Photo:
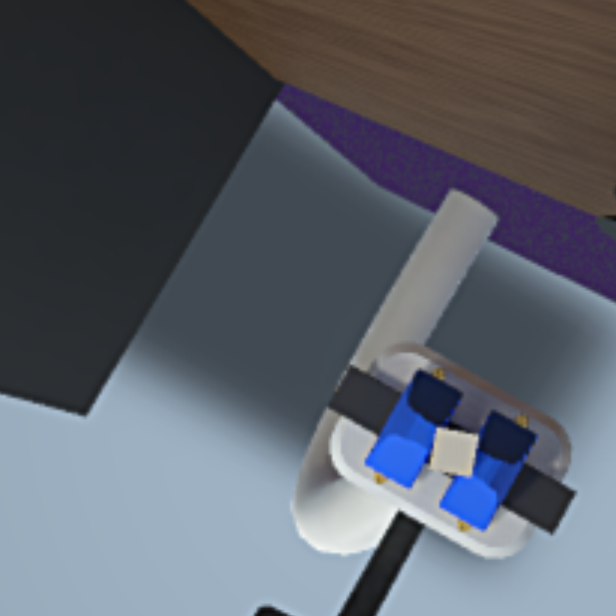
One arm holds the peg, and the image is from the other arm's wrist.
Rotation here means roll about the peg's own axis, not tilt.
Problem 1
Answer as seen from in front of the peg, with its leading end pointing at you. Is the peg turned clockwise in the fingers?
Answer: no
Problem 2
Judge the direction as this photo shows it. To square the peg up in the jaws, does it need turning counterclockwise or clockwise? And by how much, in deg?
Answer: 19° clockwise
